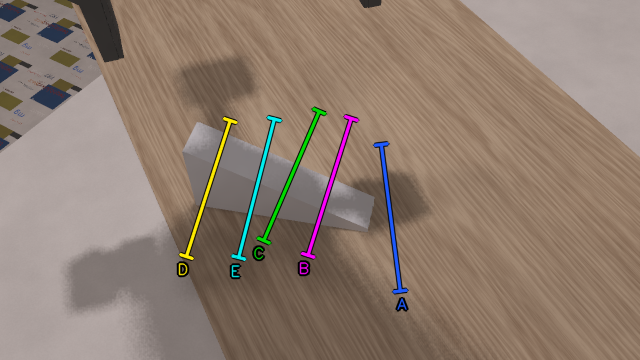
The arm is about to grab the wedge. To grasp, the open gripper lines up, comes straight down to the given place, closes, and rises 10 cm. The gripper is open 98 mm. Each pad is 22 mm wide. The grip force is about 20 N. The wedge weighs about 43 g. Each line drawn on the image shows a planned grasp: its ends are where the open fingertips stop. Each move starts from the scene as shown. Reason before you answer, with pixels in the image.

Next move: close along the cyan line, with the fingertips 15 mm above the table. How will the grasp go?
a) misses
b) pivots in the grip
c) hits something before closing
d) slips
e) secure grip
Open fingertips: (238, 257) and (274, 119)
Way in: clear.
The fingers overlap it by 19 mm from their tips.
Width at the pads: 23 mm
Once gripped, the pads press on it head-on.
Weight: about 43 g
Center of mass: (258, 181), 1 mm horizontally from the middle of where it's gripped
The pads can hold that.
Answer: e

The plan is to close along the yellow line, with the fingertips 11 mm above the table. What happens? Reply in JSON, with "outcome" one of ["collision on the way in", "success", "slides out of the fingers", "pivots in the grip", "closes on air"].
Open fingertips: (186, 256) and (230, 120)
Way in: clear.
The fingers overlap it by 31 mm from their tips.
Width at the pads: 22 mm
Once gripped, the pads press on it head-on.
Weight: about 43 g
Center of mass: (258, 181), 28 mm horizontally from the middle of where it's gripped
The pads can hold that.
Answer: {"outcome": "success"}
